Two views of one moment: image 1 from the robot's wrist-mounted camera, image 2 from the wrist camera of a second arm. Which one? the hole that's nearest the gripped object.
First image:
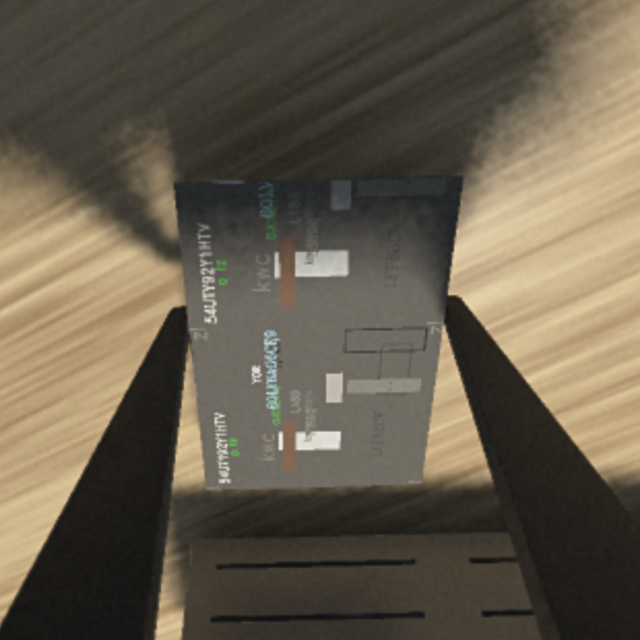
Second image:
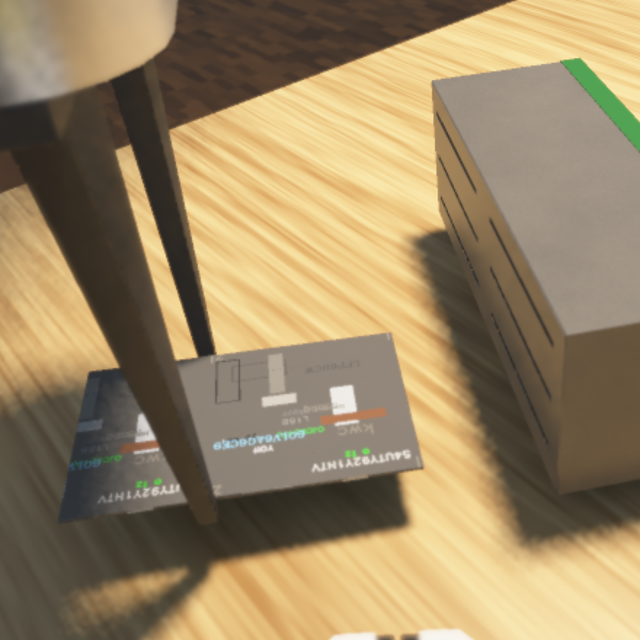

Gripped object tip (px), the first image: (313, 486)
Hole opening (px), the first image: (315, 564)
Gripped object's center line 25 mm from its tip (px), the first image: (315, 414)
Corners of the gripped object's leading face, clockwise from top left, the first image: (211, 487), (415, 482), (415, 484), (211, 490)
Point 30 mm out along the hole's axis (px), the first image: (313, 488)
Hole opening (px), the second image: (517, 374)
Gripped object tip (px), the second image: (406, 394)
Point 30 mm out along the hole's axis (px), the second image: (408, 393)
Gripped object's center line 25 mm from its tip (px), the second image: (312, 407)
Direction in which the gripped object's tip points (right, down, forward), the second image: [0.99, -0.13, 0.11]
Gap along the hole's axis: 30.6 mm
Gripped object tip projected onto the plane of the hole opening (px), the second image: (517, 374)
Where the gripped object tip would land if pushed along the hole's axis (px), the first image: (315, 564)

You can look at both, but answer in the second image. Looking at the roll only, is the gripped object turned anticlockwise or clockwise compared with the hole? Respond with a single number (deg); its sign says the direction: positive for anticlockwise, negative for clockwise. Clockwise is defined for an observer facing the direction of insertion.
1

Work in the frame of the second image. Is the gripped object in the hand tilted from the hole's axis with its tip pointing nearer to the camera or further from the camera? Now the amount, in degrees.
1° further

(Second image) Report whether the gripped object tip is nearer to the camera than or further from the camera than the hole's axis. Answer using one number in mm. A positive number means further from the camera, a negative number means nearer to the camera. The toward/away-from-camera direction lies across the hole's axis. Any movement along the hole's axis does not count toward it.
0.0

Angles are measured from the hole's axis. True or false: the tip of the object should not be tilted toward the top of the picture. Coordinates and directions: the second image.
False

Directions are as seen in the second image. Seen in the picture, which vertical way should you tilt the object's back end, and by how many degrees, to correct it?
Down, 2°
